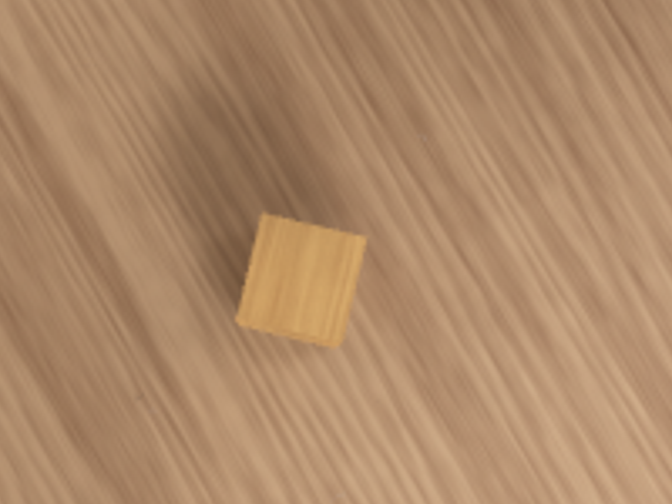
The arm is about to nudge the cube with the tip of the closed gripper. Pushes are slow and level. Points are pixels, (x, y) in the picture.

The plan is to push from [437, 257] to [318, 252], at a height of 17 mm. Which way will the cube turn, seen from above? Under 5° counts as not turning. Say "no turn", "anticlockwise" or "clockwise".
anticlockwise
